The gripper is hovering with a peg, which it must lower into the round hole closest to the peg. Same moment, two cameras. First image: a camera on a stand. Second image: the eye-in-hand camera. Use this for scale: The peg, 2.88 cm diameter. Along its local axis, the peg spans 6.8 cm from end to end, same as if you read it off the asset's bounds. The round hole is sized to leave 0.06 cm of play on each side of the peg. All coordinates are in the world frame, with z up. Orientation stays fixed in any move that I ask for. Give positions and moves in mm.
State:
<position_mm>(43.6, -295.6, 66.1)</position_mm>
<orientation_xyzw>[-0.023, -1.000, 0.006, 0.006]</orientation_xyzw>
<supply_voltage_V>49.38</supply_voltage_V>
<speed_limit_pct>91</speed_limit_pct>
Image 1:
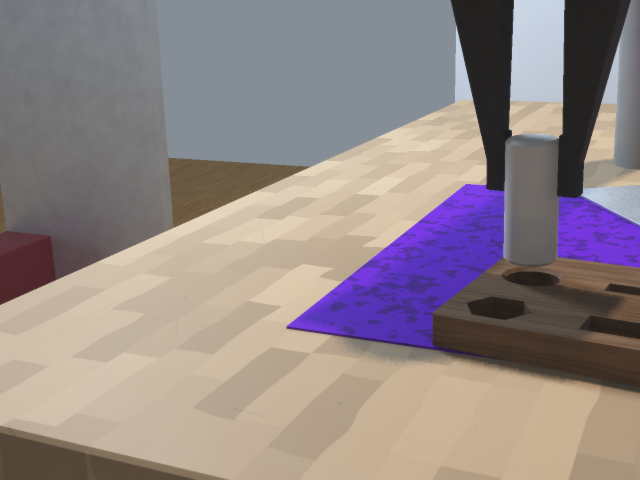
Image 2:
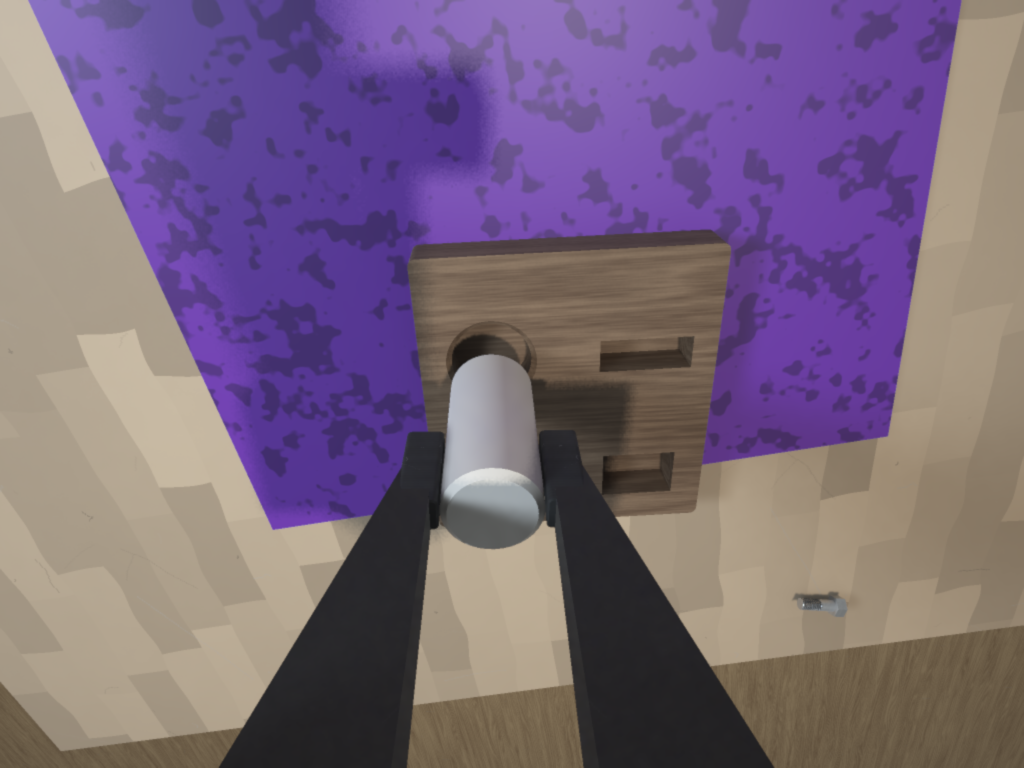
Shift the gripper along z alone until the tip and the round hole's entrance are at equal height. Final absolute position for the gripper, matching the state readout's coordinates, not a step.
(43.6, -295.6, 55.4)
